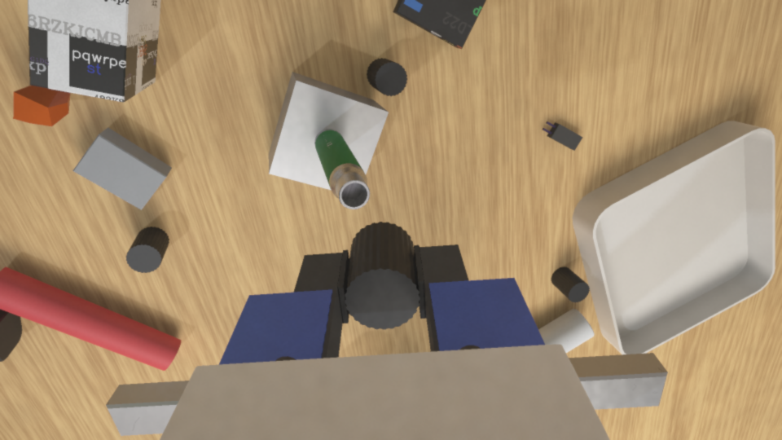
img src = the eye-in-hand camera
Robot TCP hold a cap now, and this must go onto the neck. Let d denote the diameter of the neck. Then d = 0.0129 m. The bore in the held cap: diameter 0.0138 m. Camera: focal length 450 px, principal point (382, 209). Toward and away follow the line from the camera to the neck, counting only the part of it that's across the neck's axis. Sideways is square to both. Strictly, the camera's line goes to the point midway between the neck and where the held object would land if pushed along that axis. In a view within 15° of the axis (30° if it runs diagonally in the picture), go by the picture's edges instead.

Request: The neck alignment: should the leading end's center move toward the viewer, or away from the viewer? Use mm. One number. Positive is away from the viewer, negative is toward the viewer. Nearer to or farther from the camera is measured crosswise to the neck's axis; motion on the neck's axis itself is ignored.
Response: 0.9
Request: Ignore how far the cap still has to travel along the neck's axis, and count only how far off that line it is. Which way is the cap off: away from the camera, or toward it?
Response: toward
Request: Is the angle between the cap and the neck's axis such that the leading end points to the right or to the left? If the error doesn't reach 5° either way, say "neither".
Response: right
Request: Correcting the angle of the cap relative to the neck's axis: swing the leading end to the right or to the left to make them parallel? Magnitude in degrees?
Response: left, 13°
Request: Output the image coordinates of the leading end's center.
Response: (382, 249)
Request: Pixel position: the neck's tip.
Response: (354, 195)
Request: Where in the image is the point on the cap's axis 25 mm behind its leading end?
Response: (382, 299)
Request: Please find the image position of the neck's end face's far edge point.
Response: (360, 208)
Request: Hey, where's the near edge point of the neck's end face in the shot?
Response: (348, 181)
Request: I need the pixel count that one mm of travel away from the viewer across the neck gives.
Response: 2.3
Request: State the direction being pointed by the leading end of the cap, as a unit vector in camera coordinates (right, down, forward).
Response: [0.00, -0.44, 0.90]
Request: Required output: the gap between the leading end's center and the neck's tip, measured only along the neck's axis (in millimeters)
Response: 48.3 mm
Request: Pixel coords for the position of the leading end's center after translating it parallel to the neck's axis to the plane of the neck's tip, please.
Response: (354, 192)
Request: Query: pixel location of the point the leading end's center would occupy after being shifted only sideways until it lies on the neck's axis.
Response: (382, 252)
